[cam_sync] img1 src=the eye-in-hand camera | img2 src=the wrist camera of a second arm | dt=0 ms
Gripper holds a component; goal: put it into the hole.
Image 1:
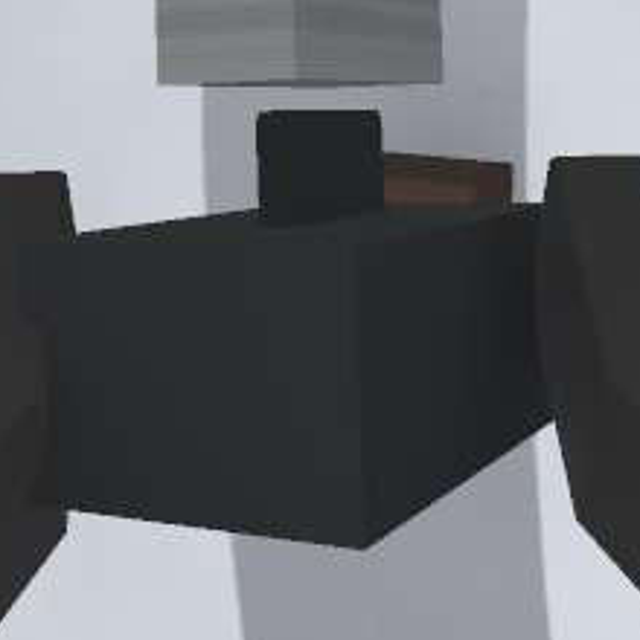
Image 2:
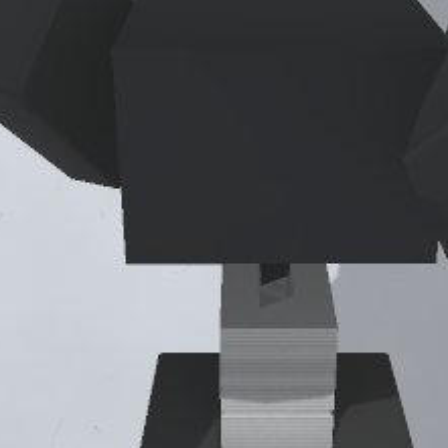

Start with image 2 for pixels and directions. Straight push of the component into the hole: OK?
Yes. It's lined up and straight, so slide it straight in.
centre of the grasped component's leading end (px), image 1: (315, 110)
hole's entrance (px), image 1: (313, 84)
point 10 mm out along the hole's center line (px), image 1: (316, 183)
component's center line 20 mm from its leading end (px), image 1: (322, 311)
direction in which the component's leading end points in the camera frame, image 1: [-0.03, -1.00, 0.09]
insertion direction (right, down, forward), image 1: [-0.03, -1.00, 0.08]
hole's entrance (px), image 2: (274, 263)
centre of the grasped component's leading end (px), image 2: (272, 246)
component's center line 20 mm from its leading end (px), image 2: (274, 104)
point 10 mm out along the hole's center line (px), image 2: (275, 196)
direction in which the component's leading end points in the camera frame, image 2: [0.00, 0.89, 0.45]
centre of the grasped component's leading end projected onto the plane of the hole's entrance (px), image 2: (272, 264)
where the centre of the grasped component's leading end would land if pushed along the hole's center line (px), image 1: (314, 84)
